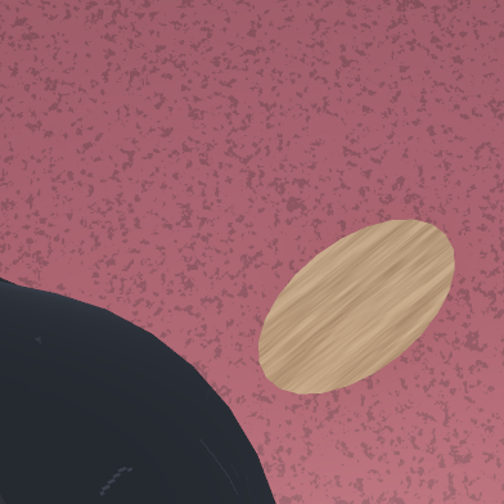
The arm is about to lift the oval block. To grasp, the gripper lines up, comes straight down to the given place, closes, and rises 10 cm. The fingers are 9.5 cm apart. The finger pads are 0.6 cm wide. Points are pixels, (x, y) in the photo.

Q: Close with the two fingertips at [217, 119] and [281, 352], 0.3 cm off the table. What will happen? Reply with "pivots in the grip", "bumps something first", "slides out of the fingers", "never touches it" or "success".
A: bumps something first
